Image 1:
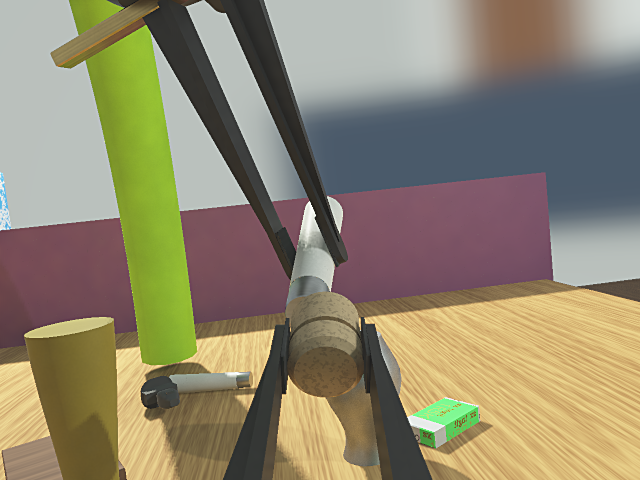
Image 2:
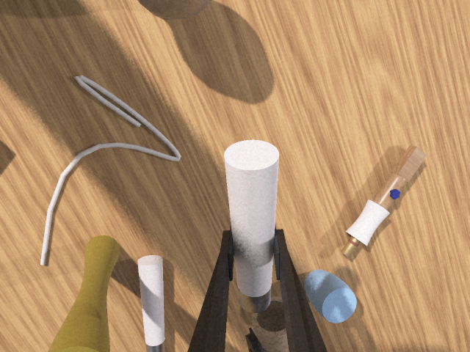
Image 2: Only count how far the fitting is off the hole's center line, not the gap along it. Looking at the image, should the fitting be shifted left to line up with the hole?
No
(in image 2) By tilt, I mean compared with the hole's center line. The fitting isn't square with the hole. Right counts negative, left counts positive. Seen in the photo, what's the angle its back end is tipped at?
-5°
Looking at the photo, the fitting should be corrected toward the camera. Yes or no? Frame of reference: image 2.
Yes
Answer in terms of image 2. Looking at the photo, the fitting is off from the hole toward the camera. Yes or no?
No
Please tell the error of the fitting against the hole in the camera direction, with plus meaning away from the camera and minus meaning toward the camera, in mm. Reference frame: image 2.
+1.9 mm
